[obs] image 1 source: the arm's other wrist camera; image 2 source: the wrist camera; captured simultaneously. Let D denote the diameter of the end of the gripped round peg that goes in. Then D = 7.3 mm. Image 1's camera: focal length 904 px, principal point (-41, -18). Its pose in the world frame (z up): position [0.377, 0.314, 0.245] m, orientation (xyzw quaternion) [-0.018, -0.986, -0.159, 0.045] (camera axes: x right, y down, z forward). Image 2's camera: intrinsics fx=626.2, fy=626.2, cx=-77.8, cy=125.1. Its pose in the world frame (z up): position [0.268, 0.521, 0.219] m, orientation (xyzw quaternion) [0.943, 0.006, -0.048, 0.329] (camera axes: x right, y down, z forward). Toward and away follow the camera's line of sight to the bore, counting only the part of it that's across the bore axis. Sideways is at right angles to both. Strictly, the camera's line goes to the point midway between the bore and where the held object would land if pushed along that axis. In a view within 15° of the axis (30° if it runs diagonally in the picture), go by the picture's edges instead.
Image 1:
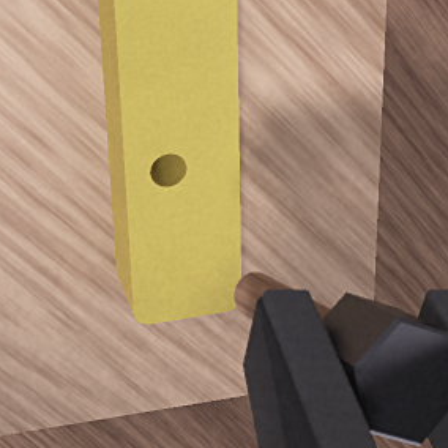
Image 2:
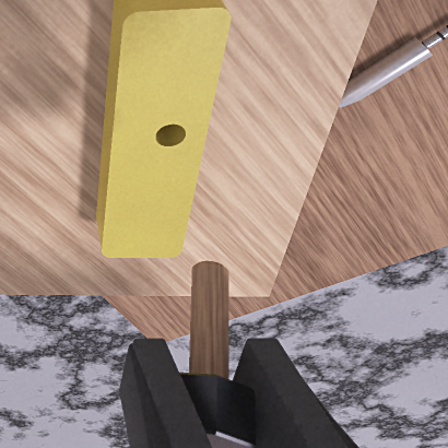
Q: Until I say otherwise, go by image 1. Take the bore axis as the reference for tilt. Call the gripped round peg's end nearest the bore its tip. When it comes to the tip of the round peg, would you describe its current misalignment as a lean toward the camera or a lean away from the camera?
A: Away
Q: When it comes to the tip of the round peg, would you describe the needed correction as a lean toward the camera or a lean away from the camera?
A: Toward
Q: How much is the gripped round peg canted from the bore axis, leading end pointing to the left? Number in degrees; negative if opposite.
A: 18
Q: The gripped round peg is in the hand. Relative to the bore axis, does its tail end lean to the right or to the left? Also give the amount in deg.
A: Right, 18 deg
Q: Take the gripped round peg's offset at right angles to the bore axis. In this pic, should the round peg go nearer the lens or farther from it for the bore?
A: Farther
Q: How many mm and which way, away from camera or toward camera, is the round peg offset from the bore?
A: 2 mm toward the camera.
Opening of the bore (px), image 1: (168, 170)
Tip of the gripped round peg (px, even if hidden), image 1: (250, 292)
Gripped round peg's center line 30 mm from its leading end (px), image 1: (378, 365)
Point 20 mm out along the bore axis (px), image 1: (201, 224)
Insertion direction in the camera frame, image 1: [-0.09, -0.31, 0.95]
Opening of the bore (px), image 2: (170, 135)
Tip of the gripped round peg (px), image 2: (210, 266)
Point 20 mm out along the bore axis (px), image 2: (188, 187)
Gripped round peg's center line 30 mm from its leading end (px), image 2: (208, 409)
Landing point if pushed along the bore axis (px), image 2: (168, 141)
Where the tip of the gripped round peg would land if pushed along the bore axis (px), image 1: (169, 162)
